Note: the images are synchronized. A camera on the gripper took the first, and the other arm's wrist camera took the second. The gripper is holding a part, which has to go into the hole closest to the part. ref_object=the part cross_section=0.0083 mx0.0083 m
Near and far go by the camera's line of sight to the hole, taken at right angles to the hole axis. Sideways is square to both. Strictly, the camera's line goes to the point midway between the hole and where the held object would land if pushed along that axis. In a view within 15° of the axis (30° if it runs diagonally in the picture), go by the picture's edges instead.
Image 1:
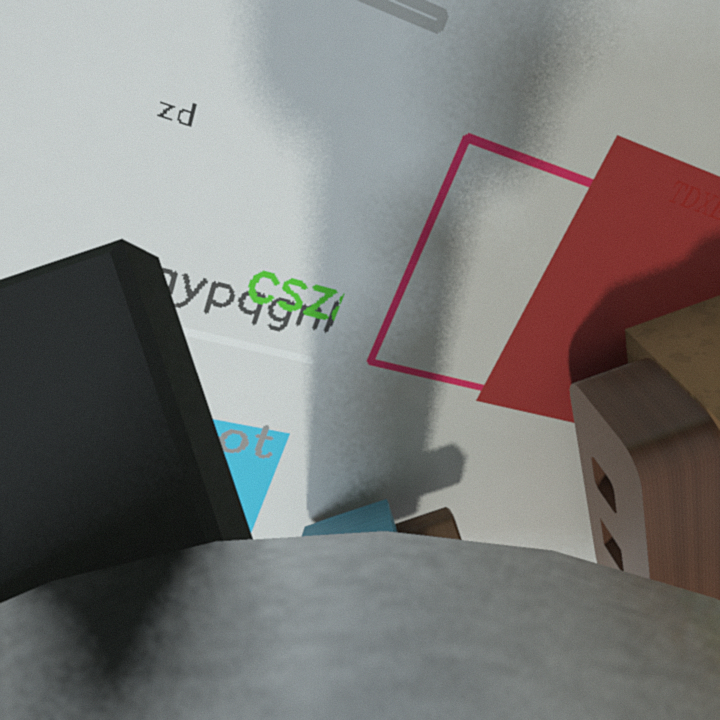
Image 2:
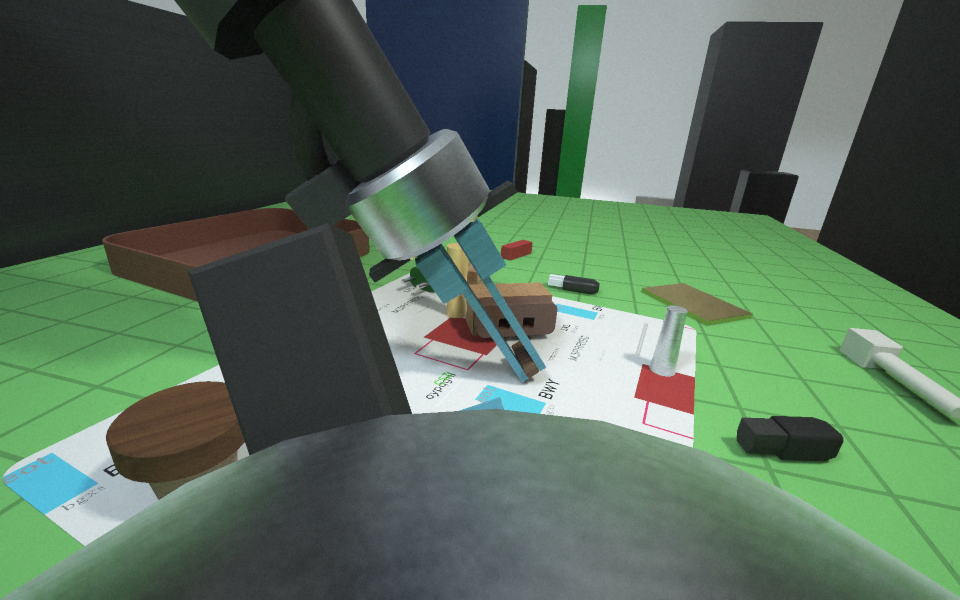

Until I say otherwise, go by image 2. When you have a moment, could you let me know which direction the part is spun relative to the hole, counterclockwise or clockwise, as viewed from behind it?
Counterclockwise
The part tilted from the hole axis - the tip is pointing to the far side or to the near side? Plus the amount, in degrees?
1 degree to the far side
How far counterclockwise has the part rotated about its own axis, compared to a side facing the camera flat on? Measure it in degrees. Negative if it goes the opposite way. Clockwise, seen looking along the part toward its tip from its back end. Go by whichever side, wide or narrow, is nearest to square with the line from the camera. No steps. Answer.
4
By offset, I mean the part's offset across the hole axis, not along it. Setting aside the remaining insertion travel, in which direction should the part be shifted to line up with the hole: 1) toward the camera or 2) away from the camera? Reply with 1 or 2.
1
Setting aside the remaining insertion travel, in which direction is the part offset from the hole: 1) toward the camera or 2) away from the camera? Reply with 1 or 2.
2
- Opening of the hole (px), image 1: (603, 484)
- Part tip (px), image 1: (457, 529)
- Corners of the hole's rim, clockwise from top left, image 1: (590, 452), (613, 484), (617, 517), (595, 484)
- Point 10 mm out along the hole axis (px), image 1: (552, 503)
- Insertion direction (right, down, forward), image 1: [0.94, -0.34, -0.01]
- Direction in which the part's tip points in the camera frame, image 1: [0.95, -0.32, 0.00]
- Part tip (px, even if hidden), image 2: (518, 346)
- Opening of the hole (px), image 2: (504, 323)
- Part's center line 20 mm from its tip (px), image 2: (526, 362)
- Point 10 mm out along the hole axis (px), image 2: (508, 330)
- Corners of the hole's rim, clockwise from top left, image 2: (499, 318), (510, 318), (509, 329), (498, 329)
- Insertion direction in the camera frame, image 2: [-0.21, -0.39, 0.90]
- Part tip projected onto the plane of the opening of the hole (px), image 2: (507, 328)
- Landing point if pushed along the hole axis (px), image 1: (595, 480)
